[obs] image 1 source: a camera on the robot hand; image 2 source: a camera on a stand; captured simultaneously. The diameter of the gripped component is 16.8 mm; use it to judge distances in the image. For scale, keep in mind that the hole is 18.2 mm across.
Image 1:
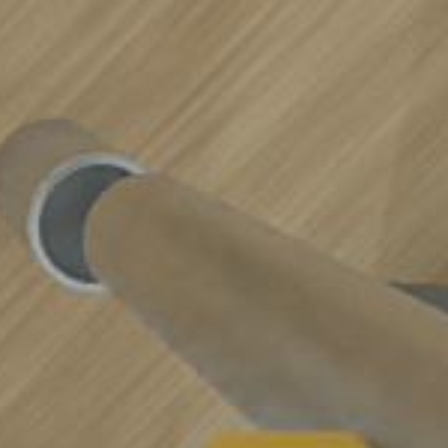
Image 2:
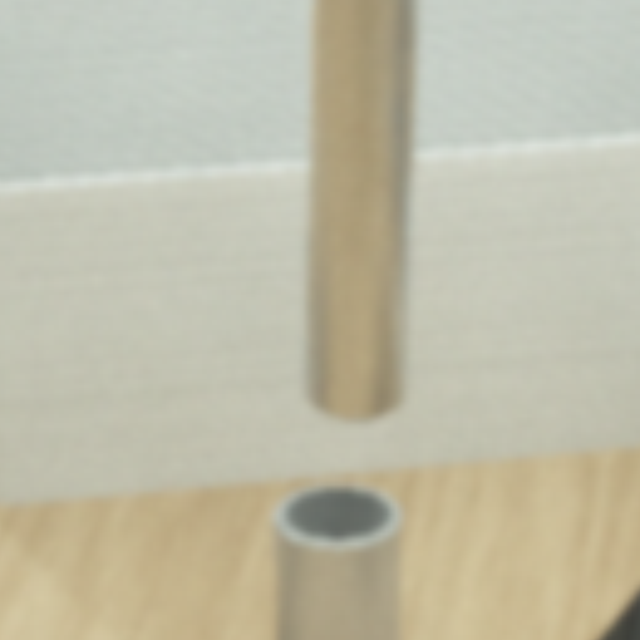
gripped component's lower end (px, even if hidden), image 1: [145, 235]
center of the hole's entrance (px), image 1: [99, 224]
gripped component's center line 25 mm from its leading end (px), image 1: [214, 283]
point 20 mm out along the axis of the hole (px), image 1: [139, 261]
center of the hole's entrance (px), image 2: [338, 513]
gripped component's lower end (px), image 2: [354, 398]
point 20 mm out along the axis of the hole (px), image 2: [337, 407]
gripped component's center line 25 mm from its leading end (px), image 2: [358, 262]
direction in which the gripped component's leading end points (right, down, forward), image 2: [-0.05, 0.86, 0.50]
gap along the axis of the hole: 23 mm
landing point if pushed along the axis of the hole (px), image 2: [354, 523]
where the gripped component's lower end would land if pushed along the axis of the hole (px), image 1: [97, 195]
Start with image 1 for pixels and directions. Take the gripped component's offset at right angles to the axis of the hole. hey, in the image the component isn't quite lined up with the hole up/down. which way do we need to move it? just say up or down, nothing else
down
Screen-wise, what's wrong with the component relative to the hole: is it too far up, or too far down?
It's too far up on the screen.
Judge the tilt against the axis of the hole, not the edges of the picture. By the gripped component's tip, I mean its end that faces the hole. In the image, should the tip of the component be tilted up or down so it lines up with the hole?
up
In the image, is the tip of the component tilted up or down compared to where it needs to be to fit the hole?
down
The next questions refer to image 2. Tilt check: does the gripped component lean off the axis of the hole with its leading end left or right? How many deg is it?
2° left
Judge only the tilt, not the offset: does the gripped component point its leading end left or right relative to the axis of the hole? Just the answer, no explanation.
left
